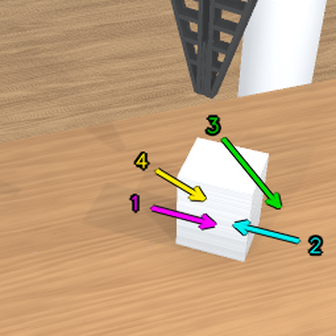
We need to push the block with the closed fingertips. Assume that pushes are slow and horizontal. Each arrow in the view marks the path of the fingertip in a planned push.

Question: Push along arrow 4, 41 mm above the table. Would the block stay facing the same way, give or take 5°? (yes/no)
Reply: no
